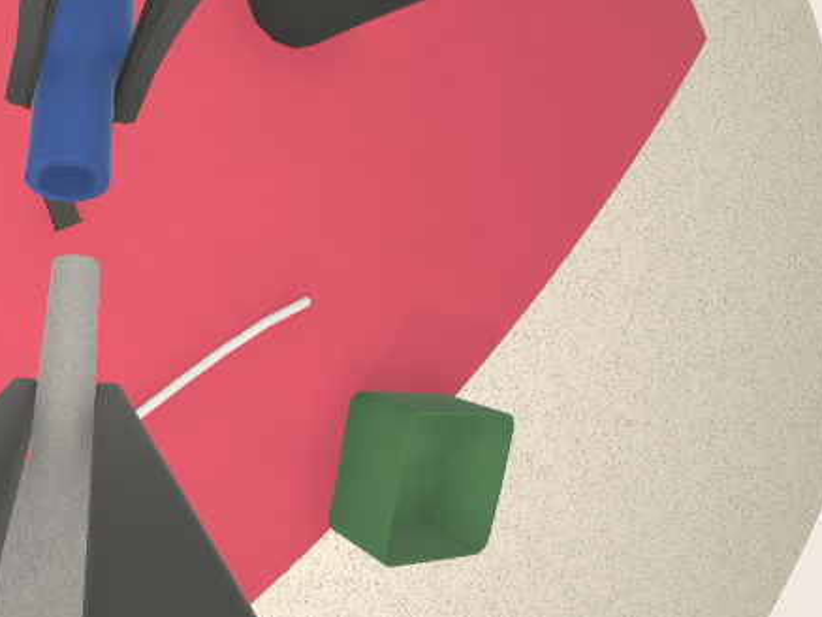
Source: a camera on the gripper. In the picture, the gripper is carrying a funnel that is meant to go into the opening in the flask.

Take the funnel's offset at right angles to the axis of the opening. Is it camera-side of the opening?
Yes.

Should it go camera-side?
No.

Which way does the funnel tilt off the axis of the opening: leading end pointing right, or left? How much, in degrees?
1° right

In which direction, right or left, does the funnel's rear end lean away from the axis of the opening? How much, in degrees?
1° left

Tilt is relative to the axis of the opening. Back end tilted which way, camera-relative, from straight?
Away from the camera.
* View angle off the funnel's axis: 68°
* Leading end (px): [76, 263]
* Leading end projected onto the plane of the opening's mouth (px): [81, 179]
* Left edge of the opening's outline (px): [36, 179]
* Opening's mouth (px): [67, 181]
